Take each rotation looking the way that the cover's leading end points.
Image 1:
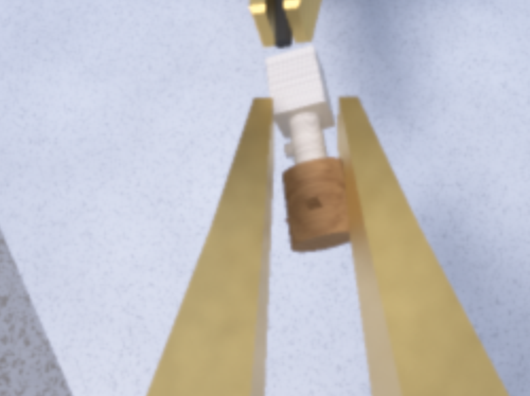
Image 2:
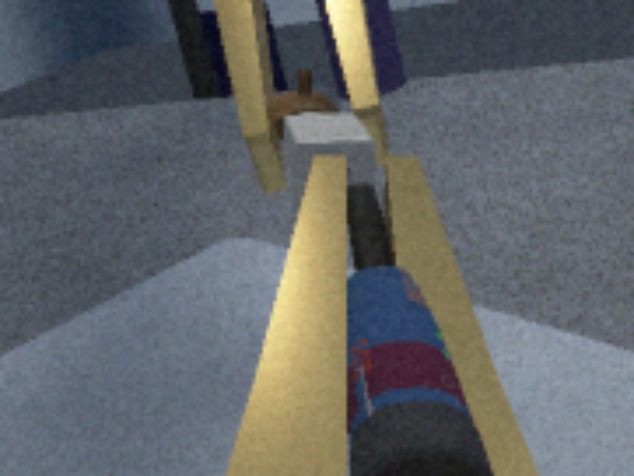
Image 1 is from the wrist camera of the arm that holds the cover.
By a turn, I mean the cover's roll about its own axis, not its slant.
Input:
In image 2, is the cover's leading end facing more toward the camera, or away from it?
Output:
toward
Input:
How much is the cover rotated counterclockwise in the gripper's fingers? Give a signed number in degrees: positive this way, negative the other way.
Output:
15.0
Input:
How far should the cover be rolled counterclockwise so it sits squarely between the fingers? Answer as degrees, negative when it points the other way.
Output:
-15.0
